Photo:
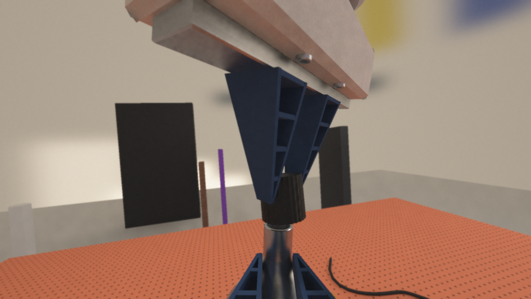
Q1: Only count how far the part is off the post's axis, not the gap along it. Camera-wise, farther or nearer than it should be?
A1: Nearer
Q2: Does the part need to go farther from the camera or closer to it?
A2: Farther from the camera, by 6 mm.
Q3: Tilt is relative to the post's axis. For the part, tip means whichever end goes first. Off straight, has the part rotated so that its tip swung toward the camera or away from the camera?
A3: Toward the camera
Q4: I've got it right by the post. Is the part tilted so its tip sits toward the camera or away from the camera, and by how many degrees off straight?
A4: Tip toward the camera, 4°
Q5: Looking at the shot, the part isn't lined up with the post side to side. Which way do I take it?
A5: Left
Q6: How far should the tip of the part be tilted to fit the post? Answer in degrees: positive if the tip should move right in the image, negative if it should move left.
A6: -7°
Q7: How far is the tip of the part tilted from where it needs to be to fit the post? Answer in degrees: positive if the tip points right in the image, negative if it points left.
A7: +7°
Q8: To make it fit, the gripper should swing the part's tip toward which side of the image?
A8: Left
